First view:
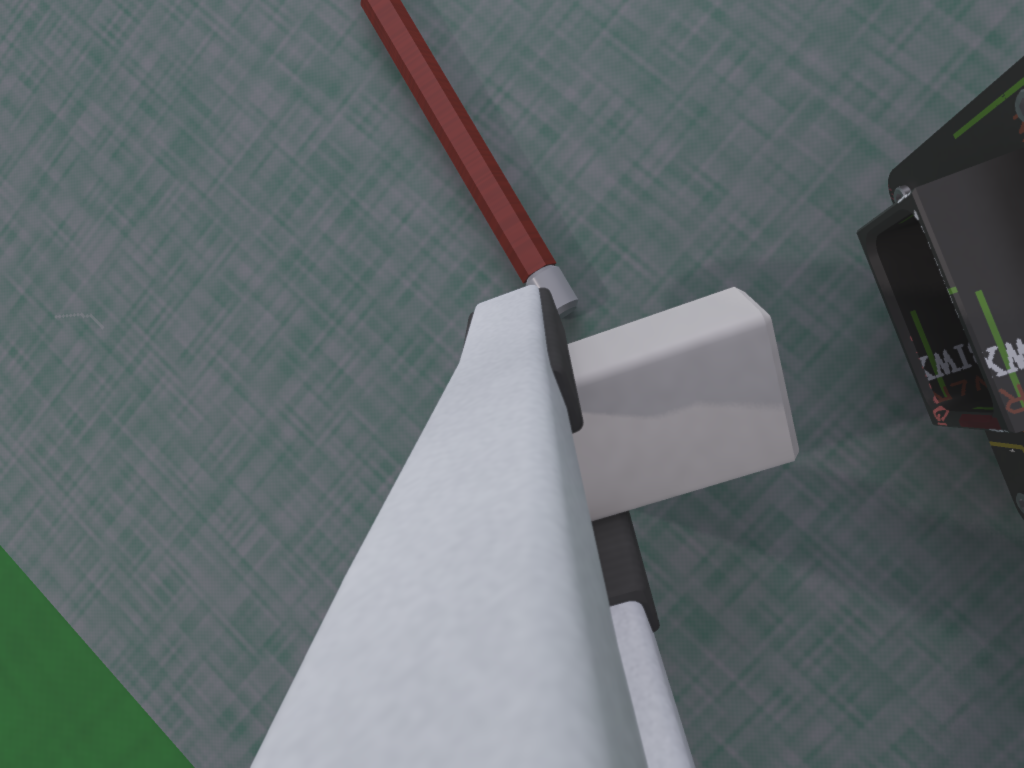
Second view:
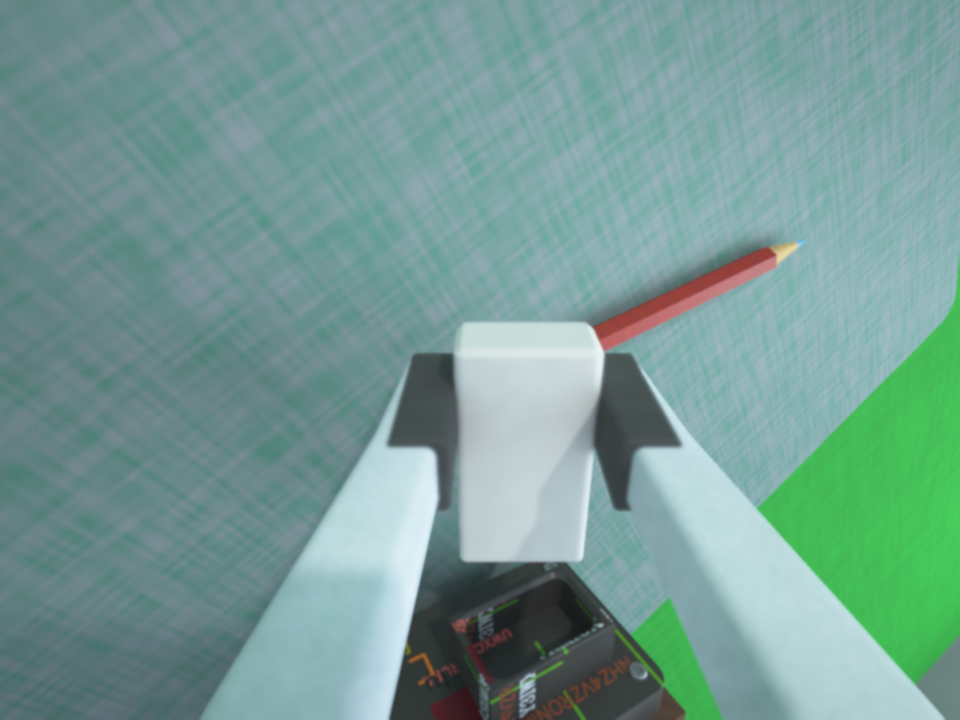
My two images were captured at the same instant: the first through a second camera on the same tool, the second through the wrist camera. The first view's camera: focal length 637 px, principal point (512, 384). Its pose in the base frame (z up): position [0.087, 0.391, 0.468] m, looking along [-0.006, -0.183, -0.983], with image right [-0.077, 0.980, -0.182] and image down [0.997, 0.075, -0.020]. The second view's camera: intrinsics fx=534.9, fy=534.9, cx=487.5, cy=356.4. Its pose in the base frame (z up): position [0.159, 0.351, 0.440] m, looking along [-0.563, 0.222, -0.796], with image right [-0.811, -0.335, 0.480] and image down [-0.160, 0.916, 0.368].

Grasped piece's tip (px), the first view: (771, 371)
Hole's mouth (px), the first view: (923, 319)
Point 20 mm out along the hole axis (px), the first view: (780, 368)
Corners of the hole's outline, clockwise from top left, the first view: (865, 241), (910, 210), (994, 415), (933, 412)
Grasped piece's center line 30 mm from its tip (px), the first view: (583, 431)
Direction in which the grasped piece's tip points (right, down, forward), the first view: [0.94, -0.32, -0.15]
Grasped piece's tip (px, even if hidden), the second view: (519, 540)
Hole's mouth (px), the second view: (530, 620)
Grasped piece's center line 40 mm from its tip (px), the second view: (525, 379)
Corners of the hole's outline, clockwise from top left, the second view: (460, 620), (559, 572), (601, 621), (494, 680)
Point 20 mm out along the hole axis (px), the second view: (531, 555)
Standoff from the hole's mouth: 20.4 mm
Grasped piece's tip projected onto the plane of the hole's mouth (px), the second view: (519, 606)
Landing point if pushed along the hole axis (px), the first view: (909, 324)
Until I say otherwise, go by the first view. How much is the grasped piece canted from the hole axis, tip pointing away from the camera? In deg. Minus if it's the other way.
0.8
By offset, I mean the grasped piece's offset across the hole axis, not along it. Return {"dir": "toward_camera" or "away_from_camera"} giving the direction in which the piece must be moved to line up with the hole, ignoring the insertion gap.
{"dir": "toward_camera"}
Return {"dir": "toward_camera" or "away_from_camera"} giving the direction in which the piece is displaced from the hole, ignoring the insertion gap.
{"dir": "away_from_camera"}
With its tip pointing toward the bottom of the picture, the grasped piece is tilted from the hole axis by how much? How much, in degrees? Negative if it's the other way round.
0.9
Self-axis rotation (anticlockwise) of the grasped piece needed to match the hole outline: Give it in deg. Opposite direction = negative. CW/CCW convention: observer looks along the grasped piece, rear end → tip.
28.7
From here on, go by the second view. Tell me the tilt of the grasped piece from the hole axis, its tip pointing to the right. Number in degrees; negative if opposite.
-1.2
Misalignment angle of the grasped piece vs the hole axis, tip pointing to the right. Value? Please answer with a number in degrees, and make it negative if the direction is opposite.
-1.2
